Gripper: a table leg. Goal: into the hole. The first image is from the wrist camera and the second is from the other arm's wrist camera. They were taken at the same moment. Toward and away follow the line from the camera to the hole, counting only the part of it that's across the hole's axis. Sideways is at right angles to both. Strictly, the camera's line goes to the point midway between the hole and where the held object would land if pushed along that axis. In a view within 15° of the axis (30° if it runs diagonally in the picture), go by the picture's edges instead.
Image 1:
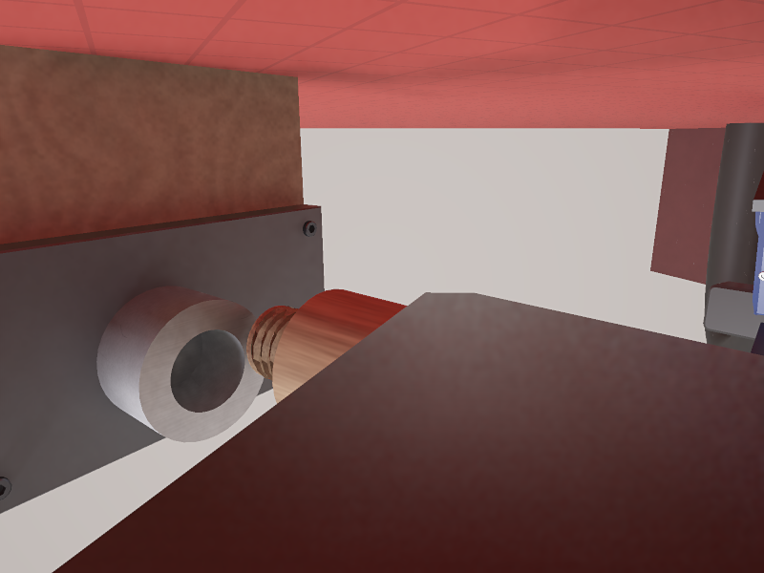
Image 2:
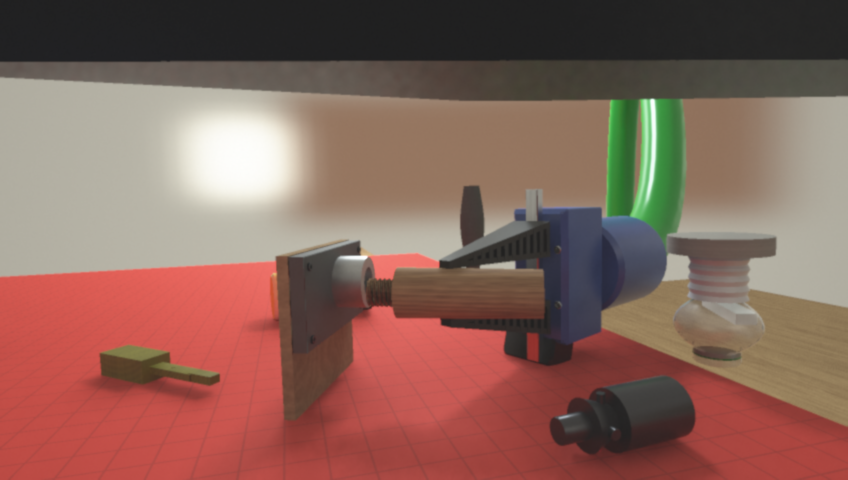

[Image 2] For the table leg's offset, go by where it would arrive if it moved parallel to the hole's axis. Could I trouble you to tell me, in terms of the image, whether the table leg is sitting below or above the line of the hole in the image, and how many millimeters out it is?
Below, 5.8 mm
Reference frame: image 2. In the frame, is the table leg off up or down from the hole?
down
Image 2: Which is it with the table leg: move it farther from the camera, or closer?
Move it farther from the camera, 12.4 mm.
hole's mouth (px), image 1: (209, 371)
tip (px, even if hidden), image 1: (275, 340)
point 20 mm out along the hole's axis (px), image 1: (275, 400)
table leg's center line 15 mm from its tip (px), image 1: (325, 358)
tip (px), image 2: (369, 292)
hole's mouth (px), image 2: (368, 281)
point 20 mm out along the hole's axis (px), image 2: (403, 282)
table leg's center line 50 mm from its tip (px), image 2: (461, 293)
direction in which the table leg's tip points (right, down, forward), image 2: [-0.98, 0.01, 0.18]
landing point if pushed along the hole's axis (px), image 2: (361, 292)
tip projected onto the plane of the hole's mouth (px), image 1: (261, 336)
